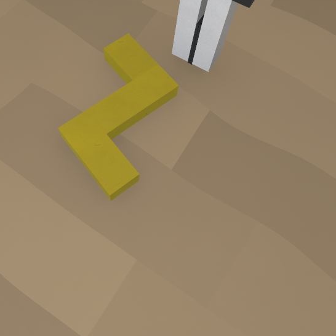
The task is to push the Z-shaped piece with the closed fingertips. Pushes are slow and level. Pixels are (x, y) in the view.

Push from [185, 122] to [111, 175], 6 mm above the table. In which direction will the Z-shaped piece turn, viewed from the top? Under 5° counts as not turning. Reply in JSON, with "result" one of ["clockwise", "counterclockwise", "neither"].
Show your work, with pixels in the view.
In the view, it goes mostly left.
The center of mass is at [120, 110].
The push's line passes below the center of mass.
Pushing left, below the center of mass, turns it clockwise.
Answer: {"result": "clockwise"}
